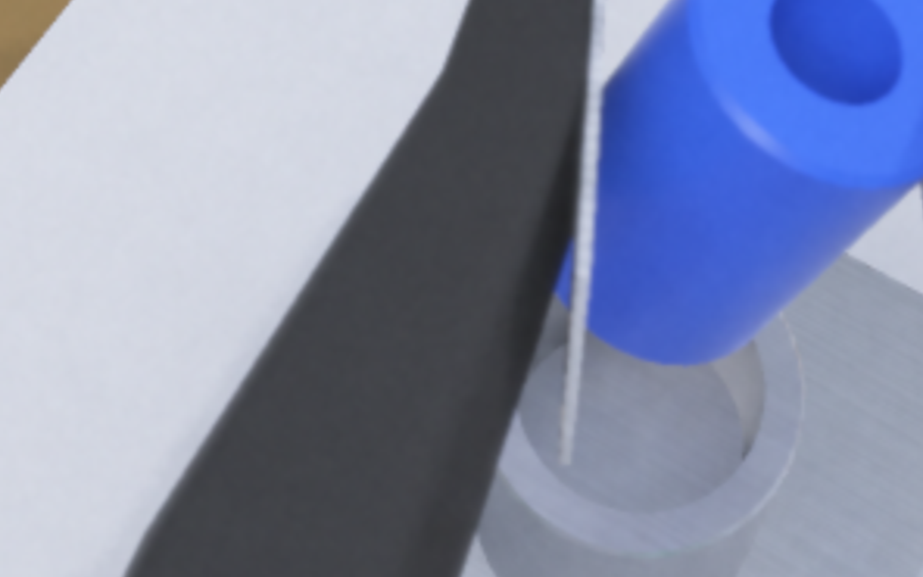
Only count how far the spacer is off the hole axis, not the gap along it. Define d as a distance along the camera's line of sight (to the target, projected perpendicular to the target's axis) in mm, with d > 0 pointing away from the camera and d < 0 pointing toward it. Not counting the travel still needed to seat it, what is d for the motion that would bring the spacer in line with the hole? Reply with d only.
-0.7
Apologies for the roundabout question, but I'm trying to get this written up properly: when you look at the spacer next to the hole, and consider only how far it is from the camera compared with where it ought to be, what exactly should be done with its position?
Move it closer to the camera
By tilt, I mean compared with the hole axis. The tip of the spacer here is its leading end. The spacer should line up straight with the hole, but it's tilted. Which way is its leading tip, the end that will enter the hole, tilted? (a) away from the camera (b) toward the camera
b
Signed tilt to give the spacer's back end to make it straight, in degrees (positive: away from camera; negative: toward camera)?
-8.9°
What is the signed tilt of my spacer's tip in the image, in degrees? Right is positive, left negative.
-16.3°
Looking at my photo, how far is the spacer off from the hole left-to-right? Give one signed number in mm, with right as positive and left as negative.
-1.1 mm
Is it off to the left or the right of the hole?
left
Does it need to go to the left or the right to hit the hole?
right
